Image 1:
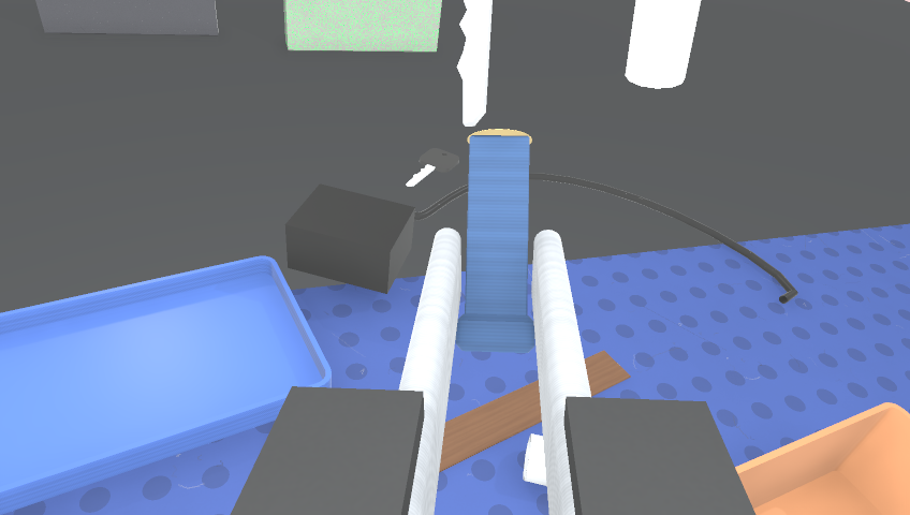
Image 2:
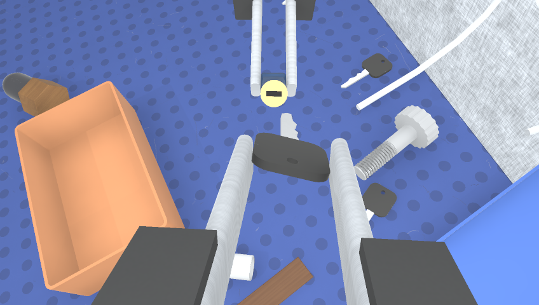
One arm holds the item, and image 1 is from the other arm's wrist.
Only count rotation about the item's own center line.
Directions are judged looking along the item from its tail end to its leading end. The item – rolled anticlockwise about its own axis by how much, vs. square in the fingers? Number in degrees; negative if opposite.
-13
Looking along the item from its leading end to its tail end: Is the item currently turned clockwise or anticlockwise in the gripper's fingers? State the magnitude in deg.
anticlockwise, 13 deg
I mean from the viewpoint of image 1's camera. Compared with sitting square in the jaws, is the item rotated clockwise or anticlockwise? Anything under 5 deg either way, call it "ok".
anticlockwise
